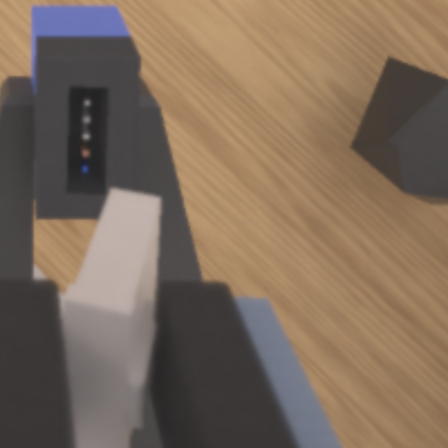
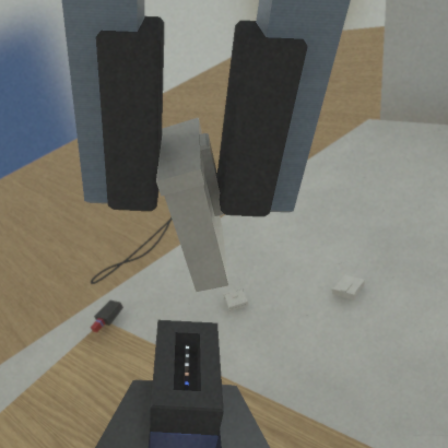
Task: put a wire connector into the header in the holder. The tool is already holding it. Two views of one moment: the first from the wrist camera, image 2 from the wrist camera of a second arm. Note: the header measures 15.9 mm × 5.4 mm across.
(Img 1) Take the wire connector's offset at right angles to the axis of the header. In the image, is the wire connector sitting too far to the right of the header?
Yes
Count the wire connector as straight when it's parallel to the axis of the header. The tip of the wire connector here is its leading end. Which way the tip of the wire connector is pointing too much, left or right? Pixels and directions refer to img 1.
It points too much to the right.
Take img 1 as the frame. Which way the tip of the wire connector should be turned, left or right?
It should be turned to the left.
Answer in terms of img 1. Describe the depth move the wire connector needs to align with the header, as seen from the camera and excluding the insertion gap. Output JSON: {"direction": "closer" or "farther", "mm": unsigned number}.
{"direction": "closer", "mm": 0.9}
